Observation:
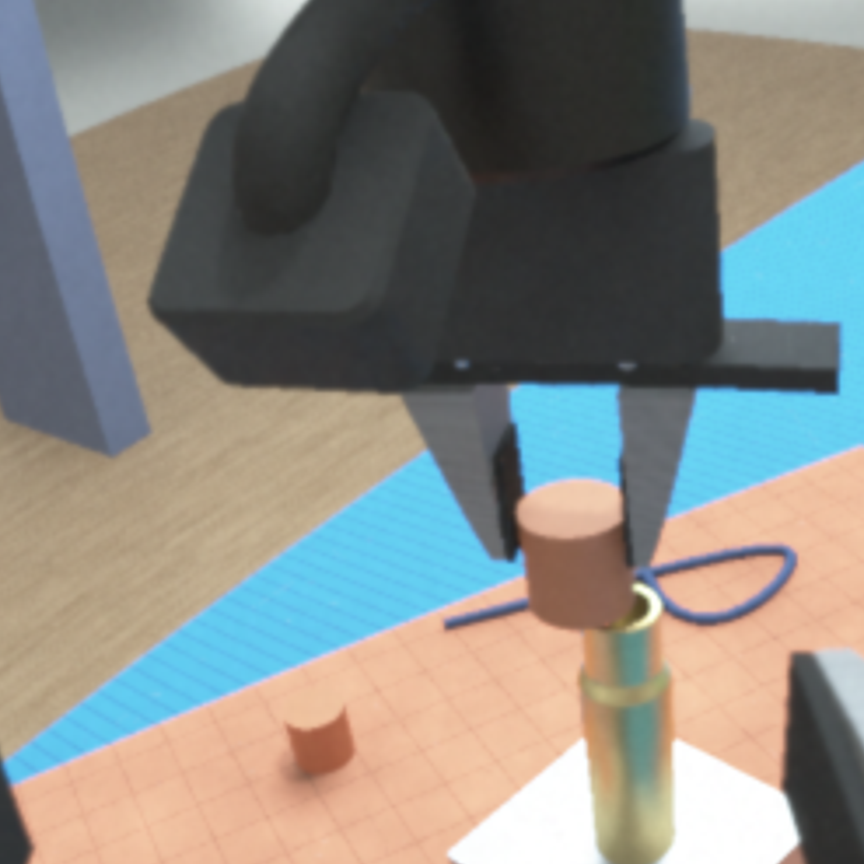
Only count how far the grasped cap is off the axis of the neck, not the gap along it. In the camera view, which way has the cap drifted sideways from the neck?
To the left
